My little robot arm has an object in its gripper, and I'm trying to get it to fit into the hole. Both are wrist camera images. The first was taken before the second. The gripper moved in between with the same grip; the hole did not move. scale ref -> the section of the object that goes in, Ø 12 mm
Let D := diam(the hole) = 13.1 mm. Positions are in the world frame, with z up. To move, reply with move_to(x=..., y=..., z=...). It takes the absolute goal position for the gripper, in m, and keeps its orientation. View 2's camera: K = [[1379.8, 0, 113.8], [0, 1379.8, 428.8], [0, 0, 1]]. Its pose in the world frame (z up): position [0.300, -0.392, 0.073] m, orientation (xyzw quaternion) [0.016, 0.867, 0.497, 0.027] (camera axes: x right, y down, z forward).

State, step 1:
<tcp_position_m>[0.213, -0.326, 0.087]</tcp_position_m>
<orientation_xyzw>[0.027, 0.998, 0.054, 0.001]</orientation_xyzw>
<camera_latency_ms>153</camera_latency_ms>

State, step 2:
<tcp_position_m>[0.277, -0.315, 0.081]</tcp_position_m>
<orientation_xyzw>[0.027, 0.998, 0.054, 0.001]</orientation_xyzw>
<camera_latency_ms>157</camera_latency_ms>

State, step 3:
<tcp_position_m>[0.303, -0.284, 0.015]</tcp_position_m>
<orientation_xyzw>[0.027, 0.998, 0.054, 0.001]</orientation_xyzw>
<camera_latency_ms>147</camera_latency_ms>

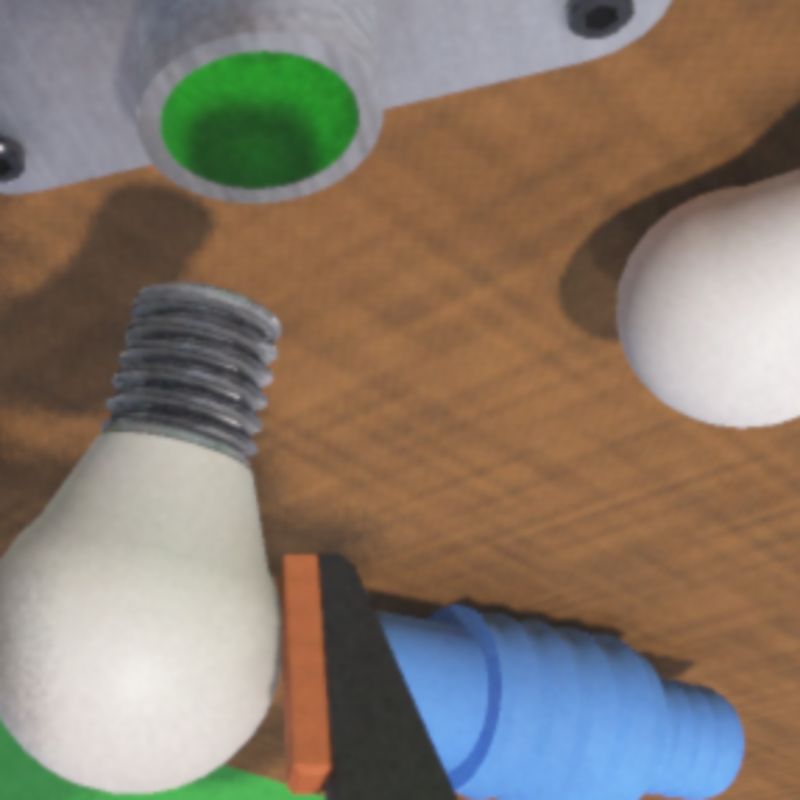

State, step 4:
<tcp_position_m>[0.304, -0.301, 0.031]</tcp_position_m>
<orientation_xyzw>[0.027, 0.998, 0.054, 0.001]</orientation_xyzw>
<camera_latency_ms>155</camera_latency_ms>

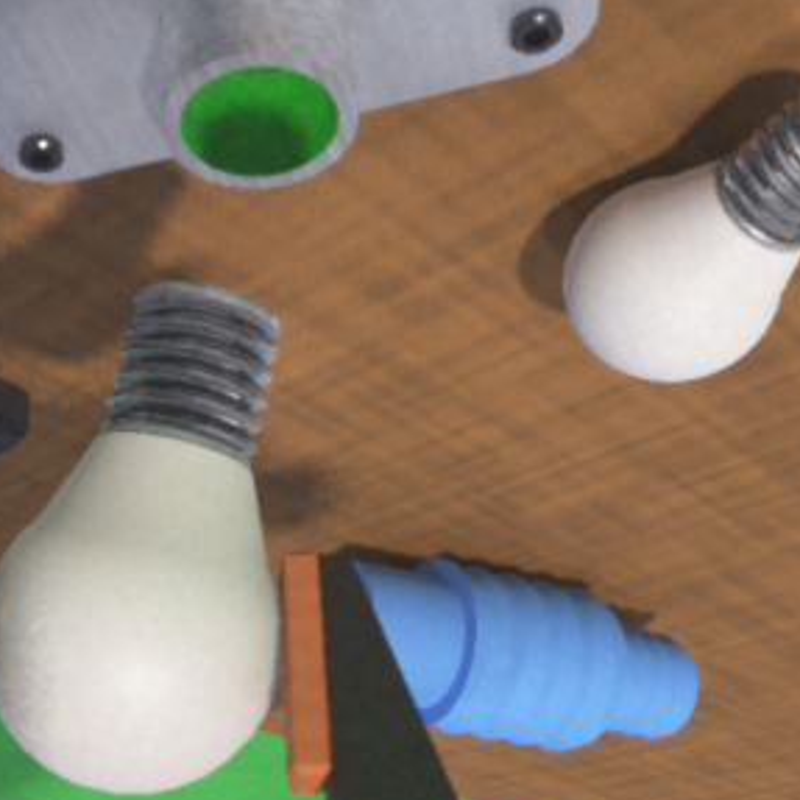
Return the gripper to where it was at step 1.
move_to(x=0.213, y=-0.326, z=0.087)
